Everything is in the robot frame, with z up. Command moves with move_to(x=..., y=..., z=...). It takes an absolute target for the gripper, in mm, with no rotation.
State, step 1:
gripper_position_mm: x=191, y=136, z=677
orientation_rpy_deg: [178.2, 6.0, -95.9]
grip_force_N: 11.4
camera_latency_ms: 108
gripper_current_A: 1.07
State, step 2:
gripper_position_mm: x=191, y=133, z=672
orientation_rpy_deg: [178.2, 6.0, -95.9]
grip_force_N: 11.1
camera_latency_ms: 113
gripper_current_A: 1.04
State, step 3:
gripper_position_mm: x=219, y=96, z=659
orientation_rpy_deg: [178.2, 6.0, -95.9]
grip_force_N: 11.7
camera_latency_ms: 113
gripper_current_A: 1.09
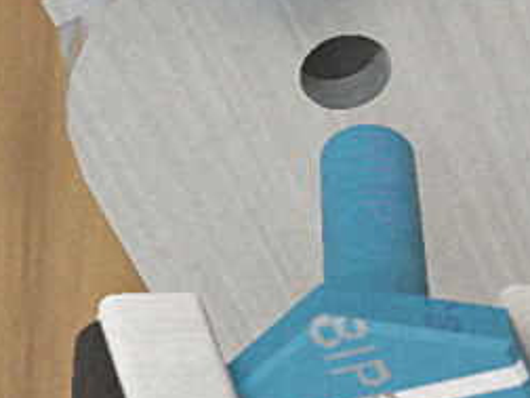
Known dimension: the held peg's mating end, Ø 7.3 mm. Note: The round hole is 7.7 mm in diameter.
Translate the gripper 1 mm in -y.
move_to(x=219, y=95, z=659)
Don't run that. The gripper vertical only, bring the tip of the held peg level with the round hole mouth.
move_to(x=219, y=96, z=647)
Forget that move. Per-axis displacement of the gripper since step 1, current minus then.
x=28, y=-40, z=-18
